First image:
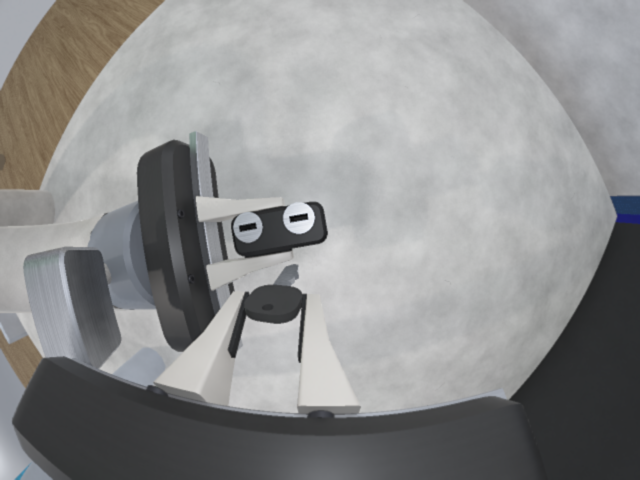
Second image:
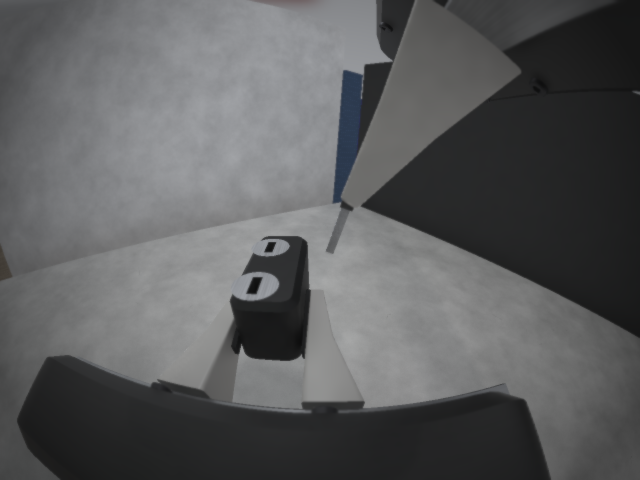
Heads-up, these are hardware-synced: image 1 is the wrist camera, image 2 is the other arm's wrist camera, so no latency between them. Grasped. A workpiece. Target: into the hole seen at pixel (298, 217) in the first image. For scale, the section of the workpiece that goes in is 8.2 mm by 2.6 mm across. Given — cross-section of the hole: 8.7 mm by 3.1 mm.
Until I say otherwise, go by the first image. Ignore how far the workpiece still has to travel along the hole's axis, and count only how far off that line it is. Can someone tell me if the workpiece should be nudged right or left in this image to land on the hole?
It should be nudged right.
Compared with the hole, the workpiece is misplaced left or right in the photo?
Left
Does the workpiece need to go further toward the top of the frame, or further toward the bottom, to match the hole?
Further toward the top
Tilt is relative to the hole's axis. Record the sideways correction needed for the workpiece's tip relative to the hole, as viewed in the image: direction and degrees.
Left, 10°
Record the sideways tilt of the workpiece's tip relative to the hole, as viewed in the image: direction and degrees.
Right, 10°
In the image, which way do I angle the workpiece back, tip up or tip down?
Tip down
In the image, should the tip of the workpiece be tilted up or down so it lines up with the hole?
down
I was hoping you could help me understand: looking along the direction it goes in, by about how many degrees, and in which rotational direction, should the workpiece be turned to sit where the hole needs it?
10° counterclockwise
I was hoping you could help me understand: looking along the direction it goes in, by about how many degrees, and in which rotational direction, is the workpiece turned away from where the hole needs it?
10° clockwise
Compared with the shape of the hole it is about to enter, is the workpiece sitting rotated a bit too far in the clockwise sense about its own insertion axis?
Yes
